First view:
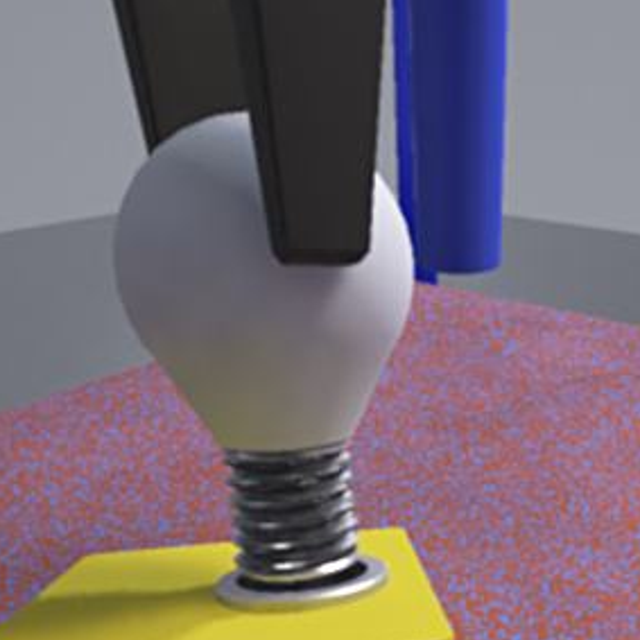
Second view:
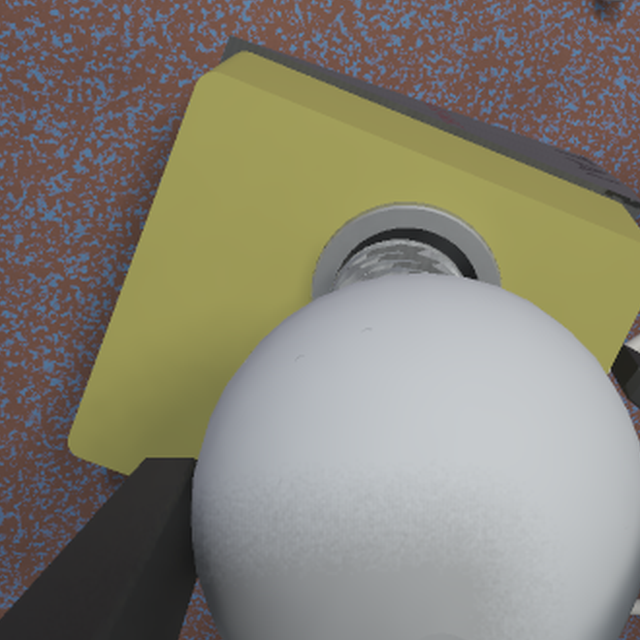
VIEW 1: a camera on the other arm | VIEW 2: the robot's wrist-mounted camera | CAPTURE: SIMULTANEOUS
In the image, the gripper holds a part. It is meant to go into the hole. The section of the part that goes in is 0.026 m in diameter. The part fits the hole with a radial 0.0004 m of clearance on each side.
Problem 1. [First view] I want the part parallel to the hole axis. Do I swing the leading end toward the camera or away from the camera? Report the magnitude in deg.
Toward, 4°
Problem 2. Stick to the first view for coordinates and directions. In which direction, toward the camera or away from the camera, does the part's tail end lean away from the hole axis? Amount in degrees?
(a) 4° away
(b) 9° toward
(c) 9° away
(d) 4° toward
d
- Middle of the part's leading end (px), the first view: [299, 562]
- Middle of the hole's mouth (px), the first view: [303, 573]
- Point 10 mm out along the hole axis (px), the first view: [298, 526]
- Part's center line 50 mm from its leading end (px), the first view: [274, 314]
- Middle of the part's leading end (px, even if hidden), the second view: [399, 303]
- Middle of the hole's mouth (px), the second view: [406, 298]
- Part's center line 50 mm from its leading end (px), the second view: [416, 460]
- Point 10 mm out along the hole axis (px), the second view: [405, 320]
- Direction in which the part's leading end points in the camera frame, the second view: [-0.06, -0.26, 0.96]
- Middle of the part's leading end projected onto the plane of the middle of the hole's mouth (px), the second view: [399, 299]
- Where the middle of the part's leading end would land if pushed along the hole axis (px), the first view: [300, 572]
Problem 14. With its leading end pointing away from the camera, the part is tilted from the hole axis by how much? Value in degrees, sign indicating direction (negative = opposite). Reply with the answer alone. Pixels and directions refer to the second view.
-1
